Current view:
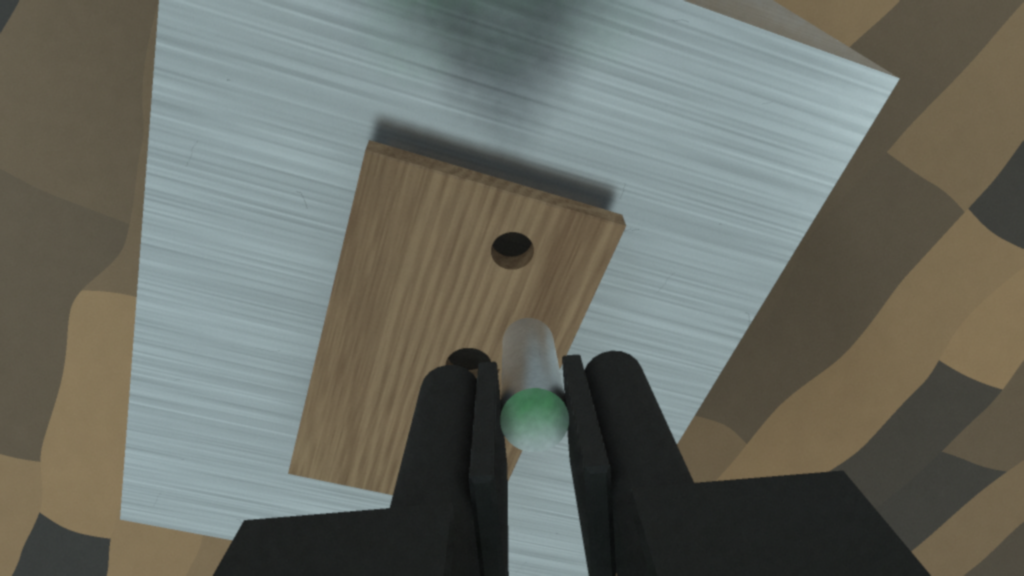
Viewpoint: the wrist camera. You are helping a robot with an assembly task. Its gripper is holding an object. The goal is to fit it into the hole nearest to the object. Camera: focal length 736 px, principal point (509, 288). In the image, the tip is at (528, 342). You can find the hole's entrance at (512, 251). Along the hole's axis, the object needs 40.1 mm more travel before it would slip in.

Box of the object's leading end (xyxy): [502, 318, 553, 366]
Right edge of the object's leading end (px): (553, 340)
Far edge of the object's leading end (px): (529, 366)
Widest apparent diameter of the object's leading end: 51 px
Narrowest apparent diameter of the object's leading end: 48 px
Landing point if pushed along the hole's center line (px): (519, 229)
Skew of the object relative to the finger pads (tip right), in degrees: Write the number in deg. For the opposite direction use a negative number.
0
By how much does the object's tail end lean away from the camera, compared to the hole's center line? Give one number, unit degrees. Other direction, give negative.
-19
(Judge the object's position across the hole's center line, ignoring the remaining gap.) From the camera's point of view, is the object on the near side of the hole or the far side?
The near side.
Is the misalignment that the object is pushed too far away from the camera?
No
